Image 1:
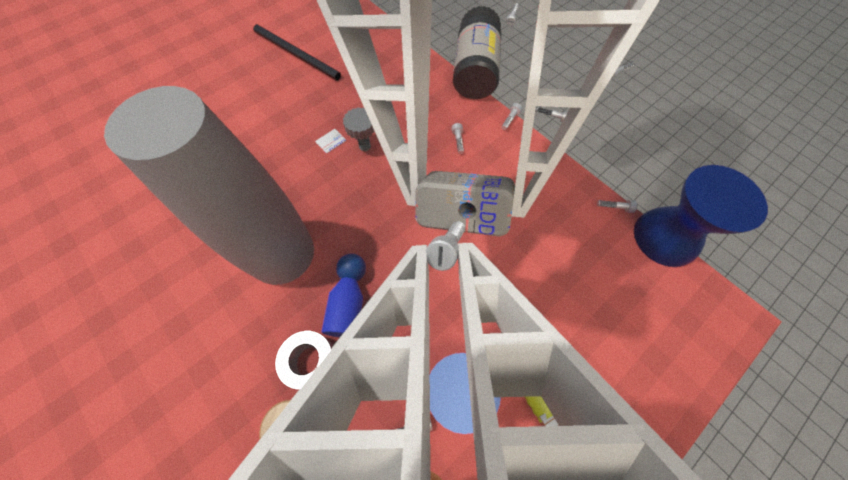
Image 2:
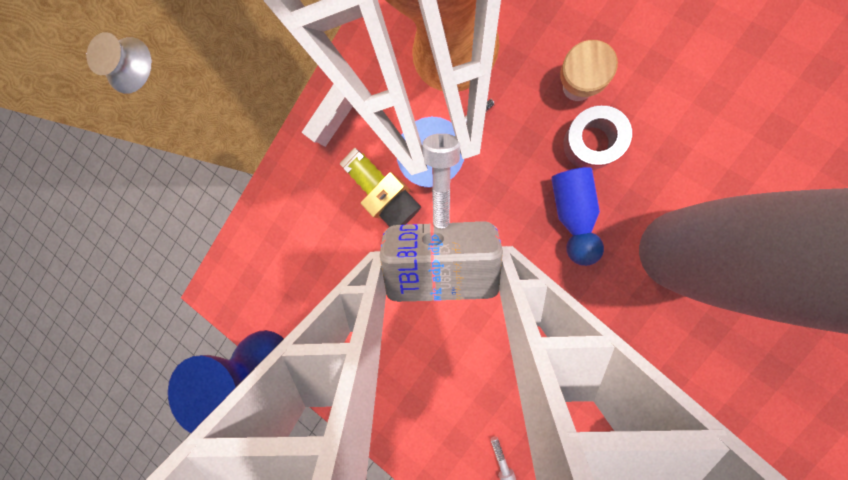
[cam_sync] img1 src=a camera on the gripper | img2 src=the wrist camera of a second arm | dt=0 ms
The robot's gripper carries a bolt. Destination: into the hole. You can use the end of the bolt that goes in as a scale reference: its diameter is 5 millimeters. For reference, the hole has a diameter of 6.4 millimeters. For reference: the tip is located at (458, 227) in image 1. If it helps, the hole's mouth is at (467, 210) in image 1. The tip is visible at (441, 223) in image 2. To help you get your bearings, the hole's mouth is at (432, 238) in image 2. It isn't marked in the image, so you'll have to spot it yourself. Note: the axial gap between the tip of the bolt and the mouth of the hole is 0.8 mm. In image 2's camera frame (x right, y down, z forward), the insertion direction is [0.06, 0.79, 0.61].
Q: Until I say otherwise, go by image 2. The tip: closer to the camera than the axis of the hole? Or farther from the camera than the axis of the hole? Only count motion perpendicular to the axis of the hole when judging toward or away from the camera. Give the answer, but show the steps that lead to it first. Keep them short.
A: Image 2: tip at (441, 223), hole at (432, 238)
Image 1: tip at (458, 227), hole at (467, 210)
Let g be the gap along the axis, d the offset away from image 2's camera, and s the offset to the right in image 2
s ≈ 2.7 mm
In image 2 it looks 4.5 mm out along the axis: 0.8 g + 0.61 d - 0.01 s = 4.5
In image 1 it looks 6.7 mm out along the axis: 0.39 g + 0.88 d + 0.28 s = 6.7
Solving: g = 0.8 mm, d = 6.4 mm
=> Farther

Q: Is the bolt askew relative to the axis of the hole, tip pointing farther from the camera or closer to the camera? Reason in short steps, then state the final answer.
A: If it were straight, the bolt would be seen about 55° from end-on
It's seen about 50° from end-on
Its tail end leans 55 - 50 = 5° closer to the camera, so its tip points farther from the camera
=> Farther

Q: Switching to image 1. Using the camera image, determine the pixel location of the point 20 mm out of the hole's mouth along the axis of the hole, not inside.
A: (457, 235)

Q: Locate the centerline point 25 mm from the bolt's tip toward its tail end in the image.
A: (441, 254)

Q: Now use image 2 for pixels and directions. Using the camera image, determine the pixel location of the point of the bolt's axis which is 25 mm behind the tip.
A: (441, 147)

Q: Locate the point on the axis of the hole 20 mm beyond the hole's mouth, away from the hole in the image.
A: (429, 176)

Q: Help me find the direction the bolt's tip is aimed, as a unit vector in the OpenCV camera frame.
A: [0.03, 0.73, 0.68]

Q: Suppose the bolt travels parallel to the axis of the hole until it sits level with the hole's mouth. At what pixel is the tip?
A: (441, 225)

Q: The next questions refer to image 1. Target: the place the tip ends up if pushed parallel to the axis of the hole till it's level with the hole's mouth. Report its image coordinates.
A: (458, 226)
